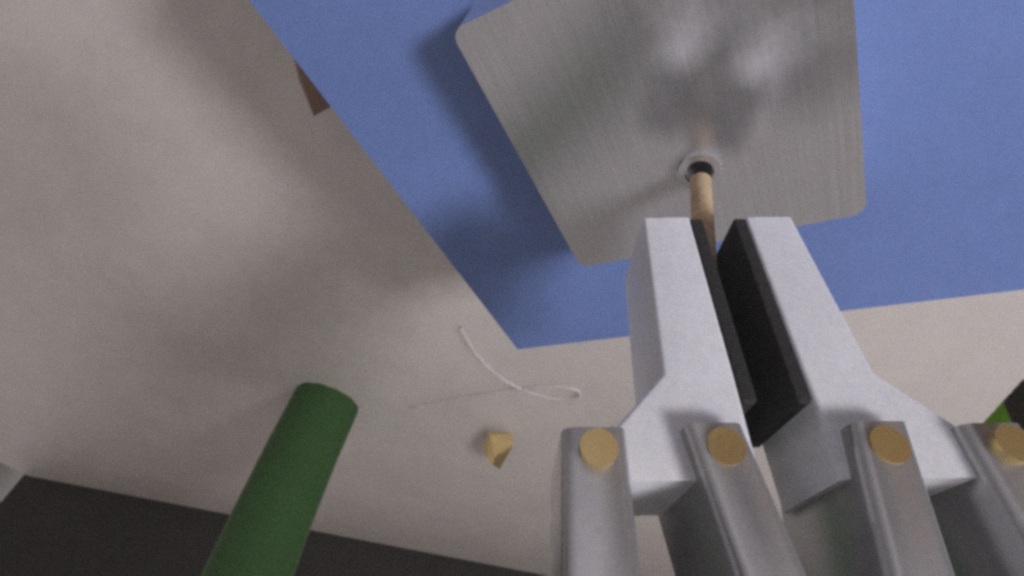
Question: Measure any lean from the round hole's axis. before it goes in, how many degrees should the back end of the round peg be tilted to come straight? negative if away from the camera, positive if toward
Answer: +2°

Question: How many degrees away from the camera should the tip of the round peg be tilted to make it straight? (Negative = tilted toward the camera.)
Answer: 2°

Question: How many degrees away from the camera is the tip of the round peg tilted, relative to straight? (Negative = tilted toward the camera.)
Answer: -2°
